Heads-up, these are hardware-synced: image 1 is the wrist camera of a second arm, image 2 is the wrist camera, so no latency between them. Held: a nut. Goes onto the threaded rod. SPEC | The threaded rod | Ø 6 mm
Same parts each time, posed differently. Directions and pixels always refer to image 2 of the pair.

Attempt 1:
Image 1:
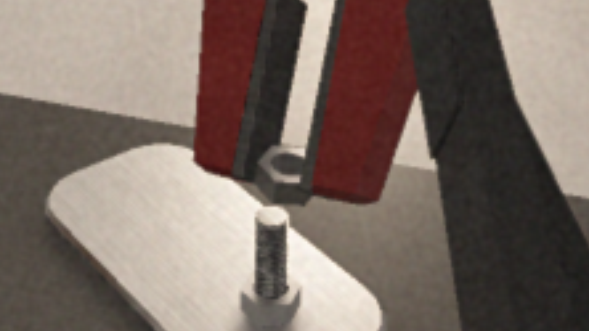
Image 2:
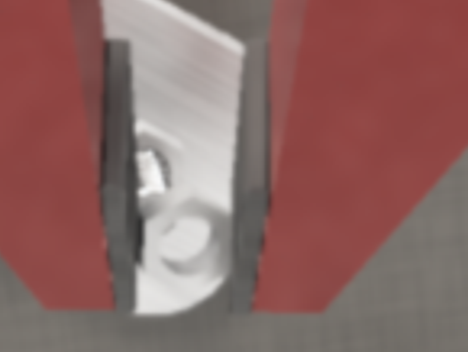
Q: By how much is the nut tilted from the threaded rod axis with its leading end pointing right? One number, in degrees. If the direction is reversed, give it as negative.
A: -6.9

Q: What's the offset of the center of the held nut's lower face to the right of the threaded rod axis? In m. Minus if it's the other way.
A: 0.0024
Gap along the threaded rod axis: 0.0067 m

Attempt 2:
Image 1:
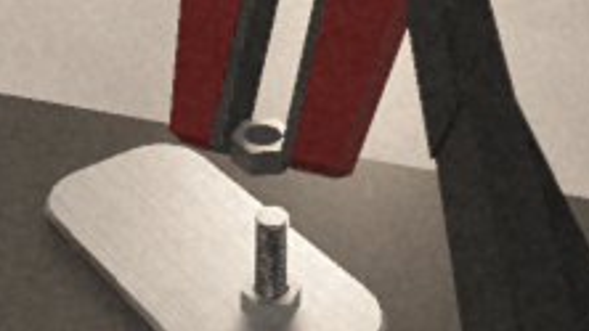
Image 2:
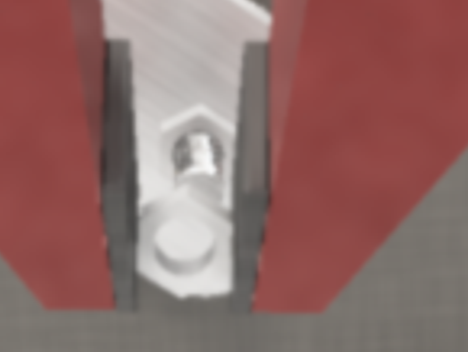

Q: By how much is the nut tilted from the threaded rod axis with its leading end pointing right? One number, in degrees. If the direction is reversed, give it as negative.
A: 0.2

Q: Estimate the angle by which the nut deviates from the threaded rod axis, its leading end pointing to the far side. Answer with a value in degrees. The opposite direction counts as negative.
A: 0.0

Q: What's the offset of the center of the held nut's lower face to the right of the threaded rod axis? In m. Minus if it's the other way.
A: -0.0016
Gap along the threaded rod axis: 0.0119 m

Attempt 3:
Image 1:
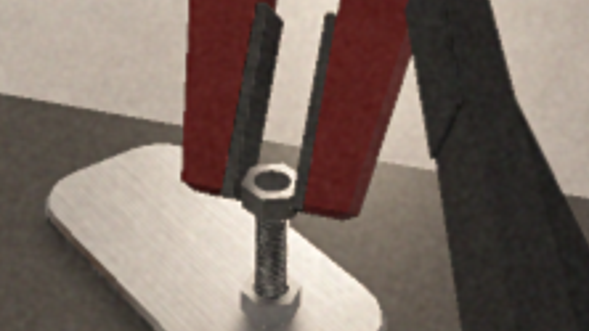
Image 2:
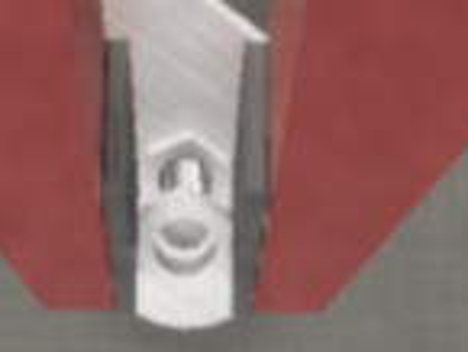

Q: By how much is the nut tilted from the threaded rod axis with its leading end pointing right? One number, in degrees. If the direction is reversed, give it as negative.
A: 0.0

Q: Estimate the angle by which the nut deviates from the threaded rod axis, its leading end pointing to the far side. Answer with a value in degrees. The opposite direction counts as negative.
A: 0.0

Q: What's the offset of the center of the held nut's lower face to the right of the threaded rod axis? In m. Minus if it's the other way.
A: 0.0000
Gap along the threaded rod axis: 0.0023 m

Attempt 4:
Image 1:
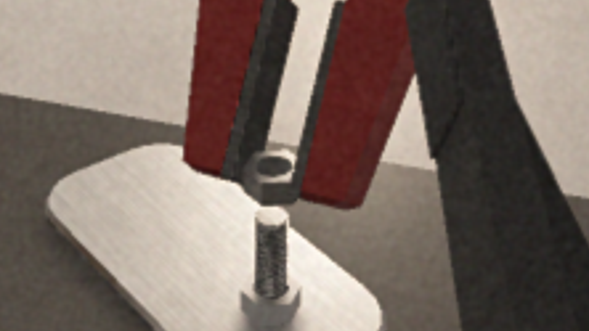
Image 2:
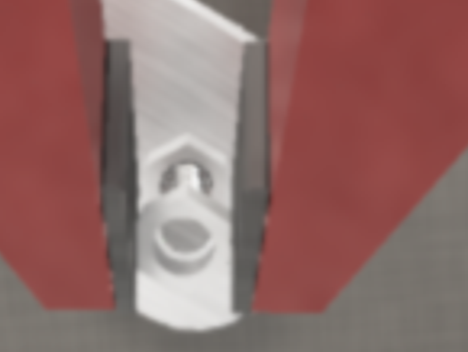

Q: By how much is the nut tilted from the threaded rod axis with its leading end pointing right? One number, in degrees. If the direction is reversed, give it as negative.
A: 3.1

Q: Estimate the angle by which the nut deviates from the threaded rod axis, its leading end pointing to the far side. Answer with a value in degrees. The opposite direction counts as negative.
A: 0.5

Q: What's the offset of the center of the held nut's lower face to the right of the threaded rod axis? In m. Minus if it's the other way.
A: 0.0000
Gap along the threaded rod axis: 0.0045 m

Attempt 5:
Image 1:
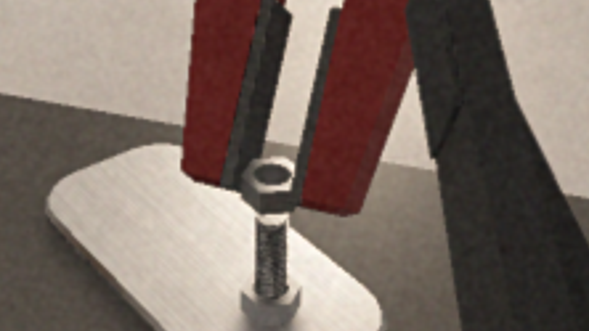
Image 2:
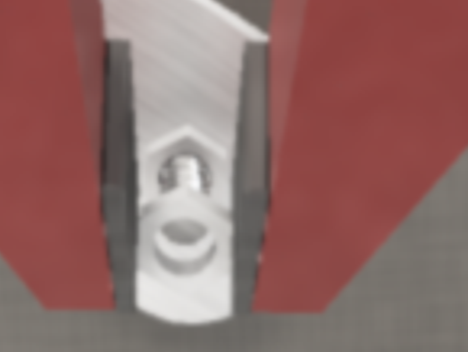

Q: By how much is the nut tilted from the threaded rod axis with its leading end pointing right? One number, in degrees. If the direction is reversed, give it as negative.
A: 0.0

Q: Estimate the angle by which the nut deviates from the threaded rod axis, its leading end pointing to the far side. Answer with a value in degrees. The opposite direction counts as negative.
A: 0.0

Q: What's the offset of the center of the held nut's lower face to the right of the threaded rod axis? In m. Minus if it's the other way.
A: 0.0000
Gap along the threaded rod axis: 0.0037 m

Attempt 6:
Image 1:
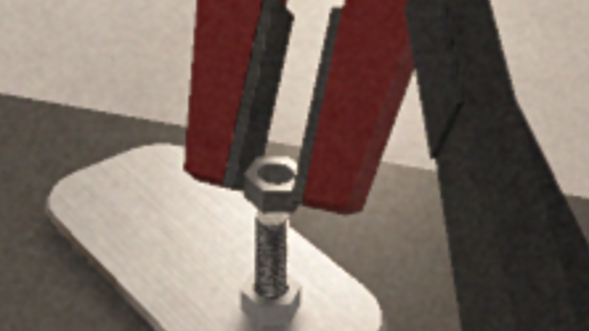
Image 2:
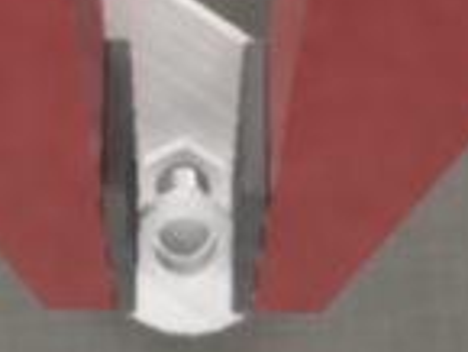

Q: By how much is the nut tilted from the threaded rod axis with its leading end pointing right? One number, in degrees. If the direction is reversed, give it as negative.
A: -2.0

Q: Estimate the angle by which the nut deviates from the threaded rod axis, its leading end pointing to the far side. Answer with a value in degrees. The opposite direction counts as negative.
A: 0.5

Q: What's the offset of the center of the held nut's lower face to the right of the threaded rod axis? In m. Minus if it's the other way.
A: 0.0000
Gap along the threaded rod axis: 0.0031 m
